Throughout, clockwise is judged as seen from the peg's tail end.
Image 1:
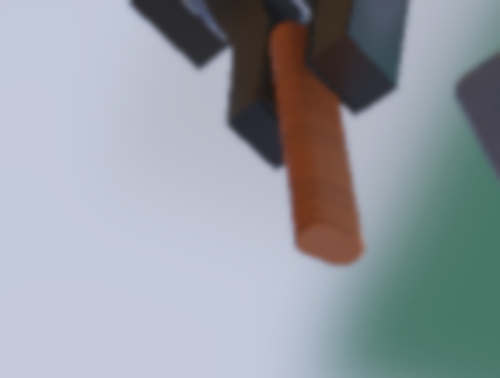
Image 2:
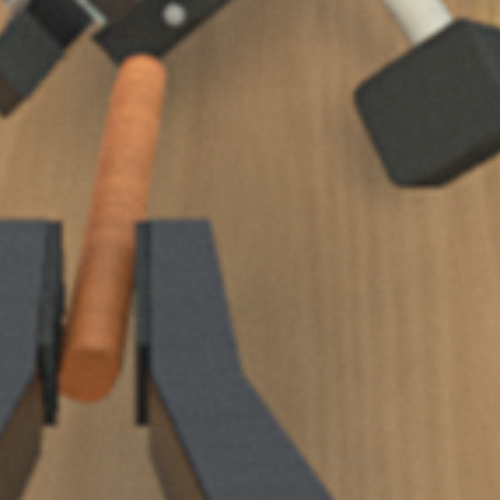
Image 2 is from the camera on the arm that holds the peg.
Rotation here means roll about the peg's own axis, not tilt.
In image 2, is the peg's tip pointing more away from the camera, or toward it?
away
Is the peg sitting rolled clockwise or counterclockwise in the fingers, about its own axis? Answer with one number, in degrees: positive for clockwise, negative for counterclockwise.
17
